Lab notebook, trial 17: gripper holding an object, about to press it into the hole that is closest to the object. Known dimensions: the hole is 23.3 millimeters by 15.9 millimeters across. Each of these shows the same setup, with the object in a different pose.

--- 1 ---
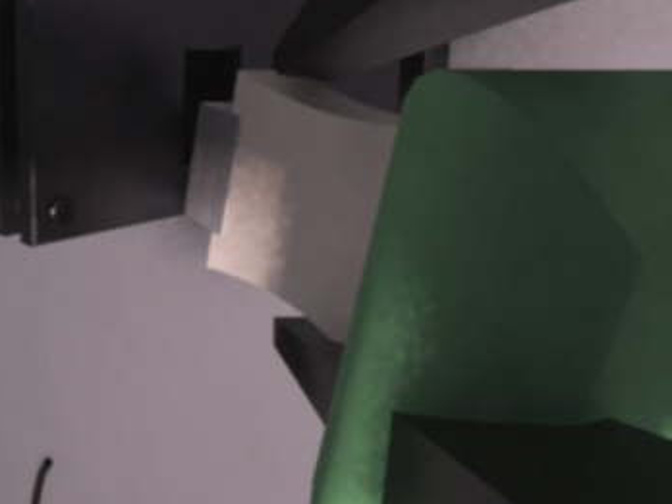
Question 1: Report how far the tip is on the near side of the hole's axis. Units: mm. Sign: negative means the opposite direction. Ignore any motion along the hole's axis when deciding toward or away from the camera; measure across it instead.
0.2

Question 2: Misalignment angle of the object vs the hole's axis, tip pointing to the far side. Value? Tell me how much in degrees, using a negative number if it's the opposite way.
11.8

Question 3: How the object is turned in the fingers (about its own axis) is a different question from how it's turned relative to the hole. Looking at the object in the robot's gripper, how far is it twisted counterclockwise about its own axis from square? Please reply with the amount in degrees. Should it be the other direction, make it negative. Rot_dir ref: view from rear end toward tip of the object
5.2

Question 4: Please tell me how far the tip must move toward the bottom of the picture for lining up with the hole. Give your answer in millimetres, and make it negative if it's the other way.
-9.8
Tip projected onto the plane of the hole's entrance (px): (207, 154)

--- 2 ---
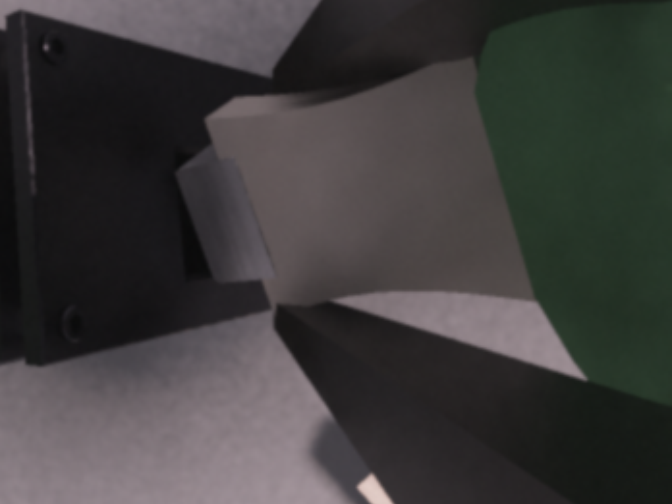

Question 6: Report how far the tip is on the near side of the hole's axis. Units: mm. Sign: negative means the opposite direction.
0.0

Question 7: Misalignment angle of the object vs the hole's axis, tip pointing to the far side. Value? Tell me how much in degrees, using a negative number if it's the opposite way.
-2.9

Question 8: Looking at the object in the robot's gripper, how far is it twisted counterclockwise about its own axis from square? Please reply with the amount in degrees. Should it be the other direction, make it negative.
22.3

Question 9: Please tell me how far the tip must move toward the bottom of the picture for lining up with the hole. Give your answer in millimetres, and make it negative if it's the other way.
0.1
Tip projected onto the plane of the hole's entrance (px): (205, 212)

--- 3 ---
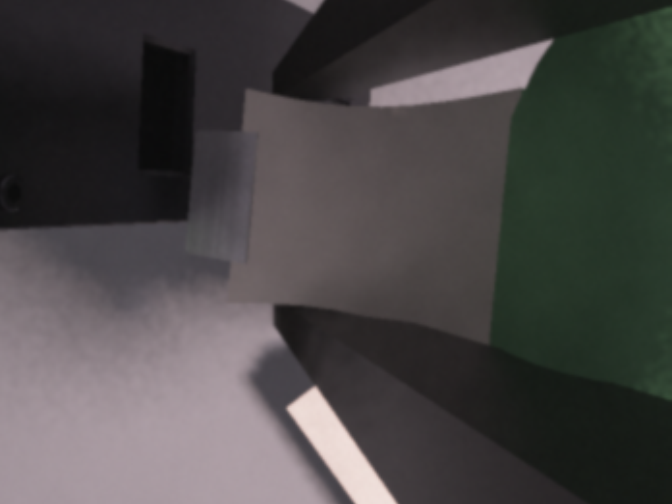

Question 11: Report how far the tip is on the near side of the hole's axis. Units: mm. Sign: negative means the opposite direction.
-8.8

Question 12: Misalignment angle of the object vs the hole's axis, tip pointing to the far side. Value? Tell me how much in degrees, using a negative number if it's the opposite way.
-1.3

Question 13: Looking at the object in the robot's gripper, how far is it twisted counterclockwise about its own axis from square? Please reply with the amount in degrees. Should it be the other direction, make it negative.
0.1

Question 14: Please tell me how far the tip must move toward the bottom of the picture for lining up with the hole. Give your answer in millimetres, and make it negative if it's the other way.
-15.7
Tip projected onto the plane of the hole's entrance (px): (192, 190)

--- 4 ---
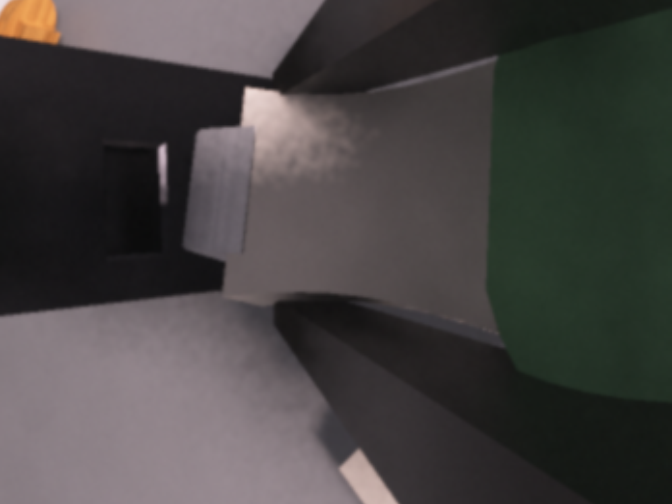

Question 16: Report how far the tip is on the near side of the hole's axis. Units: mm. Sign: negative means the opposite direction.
-2.9

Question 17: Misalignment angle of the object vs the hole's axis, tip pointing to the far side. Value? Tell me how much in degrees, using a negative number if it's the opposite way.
-11.0

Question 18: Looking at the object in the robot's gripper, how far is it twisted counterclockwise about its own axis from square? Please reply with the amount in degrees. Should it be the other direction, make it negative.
-12.6

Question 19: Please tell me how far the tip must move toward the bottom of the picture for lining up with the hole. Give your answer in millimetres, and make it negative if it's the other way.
-0.2
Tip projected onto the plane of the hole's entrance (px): (146, 200)

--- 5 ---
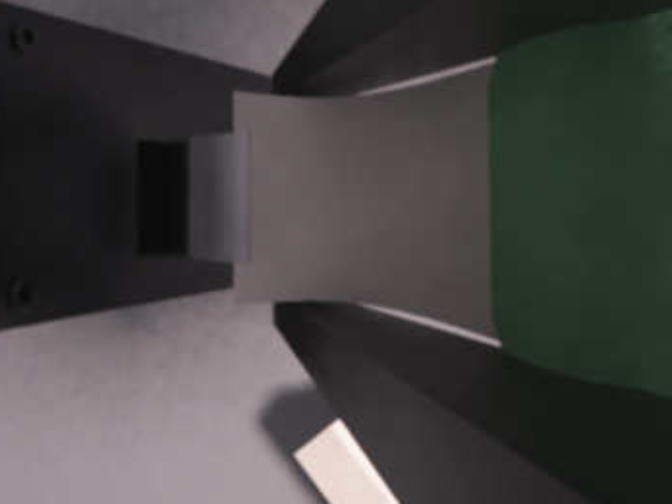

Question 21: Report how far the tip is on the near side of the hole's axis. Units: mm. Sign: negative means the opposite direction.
0.0

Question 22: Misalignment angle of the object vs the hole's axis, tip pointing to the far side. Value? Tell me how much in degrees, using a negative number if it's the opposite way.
0.0

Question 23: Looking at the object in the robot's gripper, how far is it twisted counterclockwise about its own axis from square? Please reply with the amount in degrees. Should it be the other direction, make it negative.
0.0

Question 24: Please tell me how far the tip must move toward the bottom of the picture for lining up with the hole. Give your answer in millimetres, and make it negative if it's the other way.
0.0
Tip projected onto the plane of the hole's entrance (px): (163, 196)

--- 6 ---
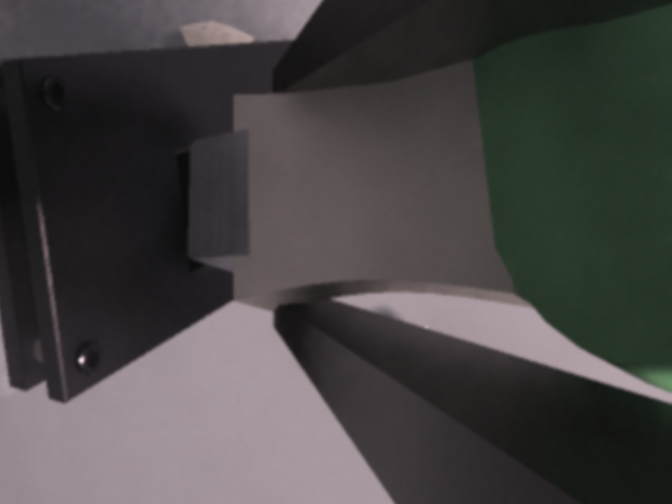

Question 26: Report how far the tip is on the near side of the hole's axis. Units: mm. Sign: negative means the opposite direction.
2.0

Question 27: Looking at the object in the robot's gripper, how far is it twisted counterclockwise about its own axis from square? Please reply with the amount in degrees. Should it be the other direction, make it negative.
-14.2

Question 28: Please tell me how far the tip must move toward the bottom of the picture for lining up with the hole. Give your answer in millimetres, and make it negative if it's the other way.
-0.4
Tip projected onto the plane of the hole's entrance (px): (202, 208)

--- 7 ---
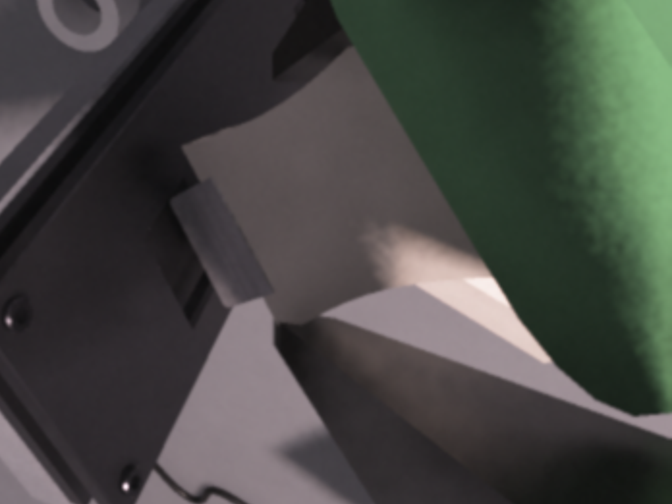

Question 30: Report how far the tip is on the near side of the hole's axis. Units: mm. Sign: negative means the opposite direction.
-2.7

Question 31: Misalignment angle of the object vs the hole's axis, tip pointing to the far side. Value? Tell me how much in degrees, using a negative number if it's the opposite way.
15.6

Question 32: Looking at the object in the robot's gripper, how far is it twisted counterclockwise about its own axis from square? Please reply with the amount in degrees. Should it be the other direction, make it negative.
18.4

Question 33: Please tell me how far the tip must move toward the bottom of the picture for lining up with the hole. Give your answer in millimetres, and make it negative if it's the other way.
2.9
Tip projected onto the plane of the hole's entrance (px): (195, 239)

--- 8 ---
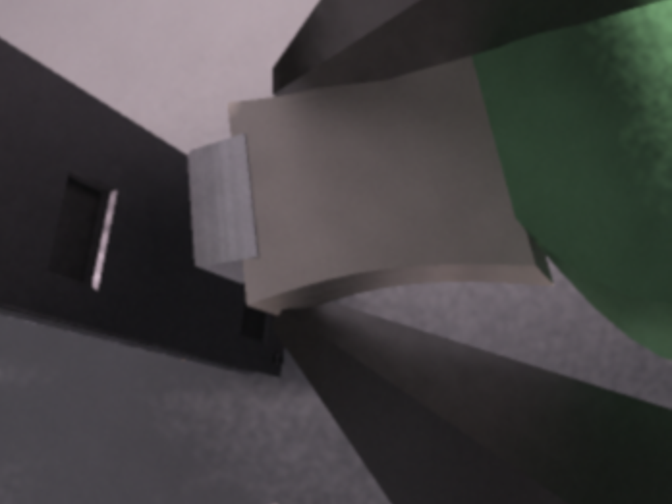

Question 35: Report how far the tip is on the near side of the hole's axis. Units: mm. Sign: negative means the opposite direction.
3.2

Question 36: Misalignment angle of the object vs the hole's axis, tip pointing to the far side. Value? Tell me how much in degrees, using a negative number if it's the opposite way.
-3.3

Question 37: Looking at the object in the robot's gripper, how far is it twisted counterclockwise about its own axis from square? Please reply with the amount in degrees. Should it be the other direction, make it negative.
-16.1

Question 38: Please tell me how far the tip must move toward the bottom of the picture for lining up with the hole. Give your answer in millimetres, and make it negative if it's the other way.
3.7
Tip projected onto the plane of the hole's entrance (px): (75, 213)
